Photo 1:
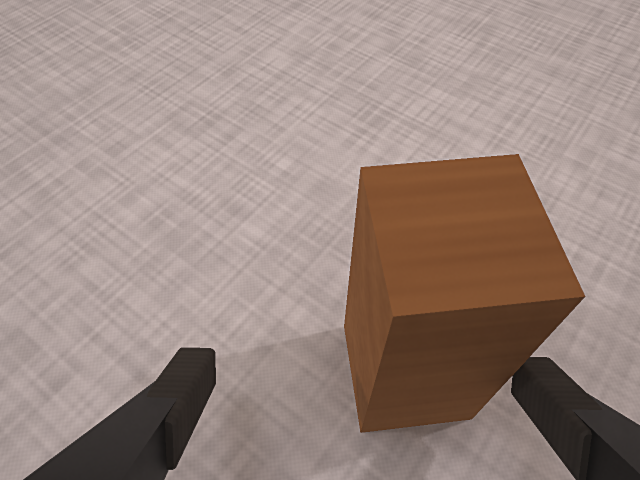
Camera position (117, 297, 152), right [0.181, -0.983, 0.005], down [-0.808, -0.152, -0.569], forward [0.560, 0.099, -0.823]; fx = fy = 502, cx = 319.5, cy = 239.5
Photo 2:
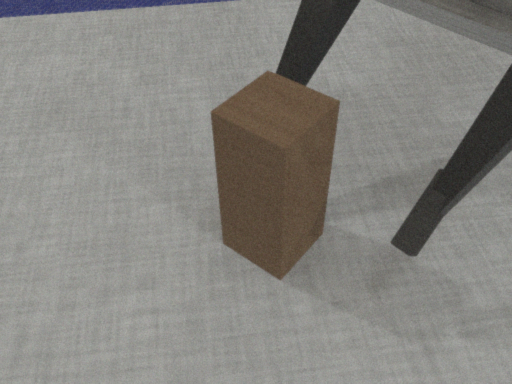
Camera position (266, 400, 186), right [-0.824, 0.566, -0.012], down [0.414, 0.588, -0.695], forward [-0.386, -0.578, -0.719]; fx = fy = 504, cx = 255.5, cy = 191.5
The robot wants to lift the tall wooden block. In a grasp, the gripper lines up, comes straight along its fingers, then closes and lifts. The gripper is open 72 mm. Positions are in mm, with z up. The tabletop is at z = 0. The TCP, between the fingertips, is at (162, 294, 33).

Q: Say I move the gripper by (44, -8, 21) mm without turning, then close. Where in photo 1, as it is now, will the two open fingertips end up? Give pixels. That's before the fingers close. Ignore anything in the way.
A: (282, 182) and (564, 188)

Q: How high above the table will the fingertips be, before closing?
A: 54 mm

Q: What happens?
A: It's held firmly, and lifts cleanly.
